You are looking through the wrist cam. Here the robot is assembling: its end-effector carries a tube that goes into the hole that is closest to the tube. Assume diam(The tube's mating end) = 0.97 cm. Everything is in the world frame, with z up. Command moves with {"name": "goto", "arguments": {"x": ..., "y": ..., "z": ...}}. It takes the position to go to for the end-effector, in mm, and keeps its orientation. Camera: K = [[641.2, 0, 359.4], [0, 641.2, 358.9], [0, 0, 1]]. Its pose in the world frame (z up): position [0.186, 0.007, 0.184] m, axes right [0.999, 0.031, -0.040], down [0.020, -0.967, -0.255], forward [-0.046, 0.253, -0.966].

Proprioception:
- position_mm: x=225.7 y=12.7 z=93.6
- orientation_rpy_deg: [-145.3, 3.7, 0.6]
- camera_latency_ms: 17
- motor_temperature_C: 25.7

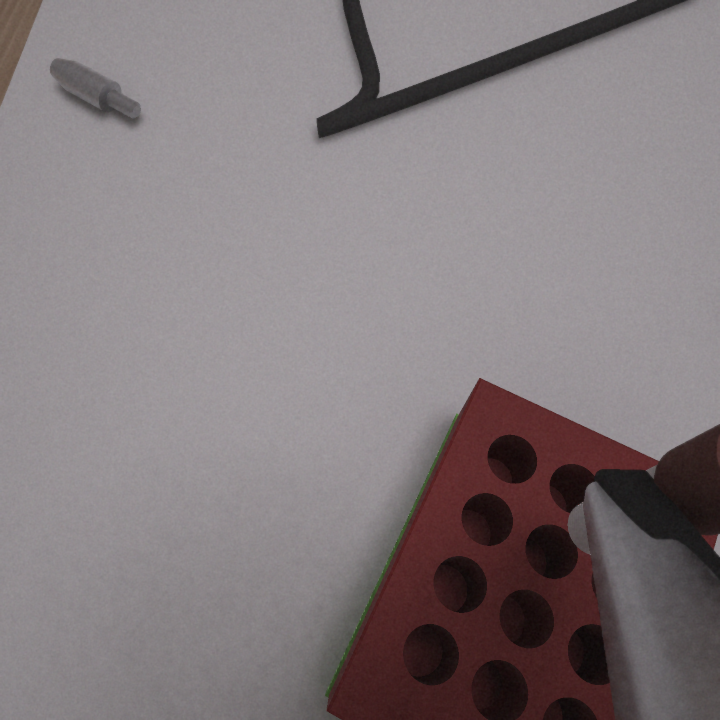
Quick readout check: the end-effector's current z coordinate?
93.6
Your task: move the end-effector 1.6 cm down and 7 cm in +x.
{"name": "goto", "arguments": {"x": 295.7, "y": 12.7, "z": 77.6}}
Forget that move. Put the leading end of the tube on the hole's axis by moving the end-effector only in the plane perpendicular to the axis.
{"name": "goto", "arguments": {"x": 225.8, "y": 11.3, "z": 93.8}}
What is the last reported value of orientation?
[-145.3, 3.7, 0.6]
